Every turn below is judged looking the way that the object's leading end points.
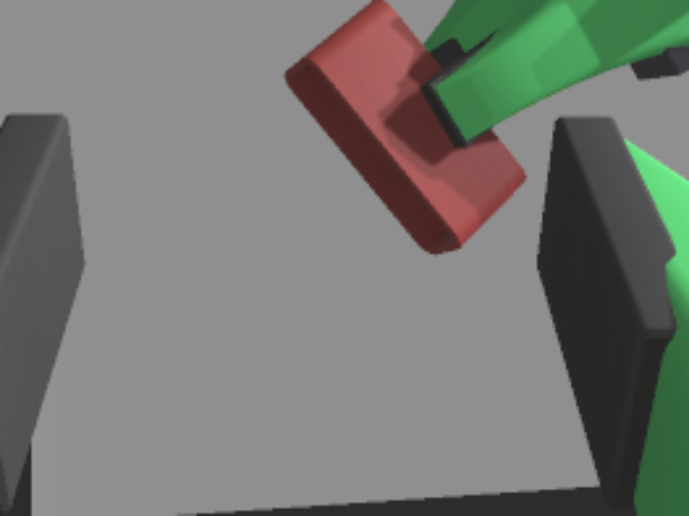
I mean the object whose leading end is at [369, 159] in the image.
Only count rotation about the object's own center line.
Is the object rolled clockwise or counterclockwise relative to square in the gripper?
Clockwise
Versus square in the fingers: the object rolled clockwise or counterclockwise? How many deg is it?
8.7° clockwise
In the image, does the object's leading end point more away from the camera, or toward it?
Toward
